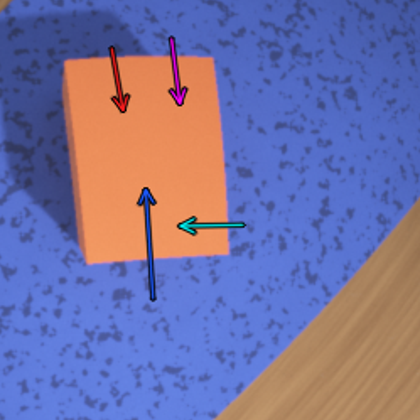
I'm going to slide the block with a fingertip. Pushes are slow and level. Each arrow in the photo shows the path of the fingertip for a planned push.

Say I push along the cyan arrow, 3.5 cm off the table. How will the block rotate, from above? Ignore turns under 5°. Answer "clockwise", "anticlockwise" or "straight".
clockwise

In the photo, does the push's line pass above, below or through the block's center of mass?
Below it

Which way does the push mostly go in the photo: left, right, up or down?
left
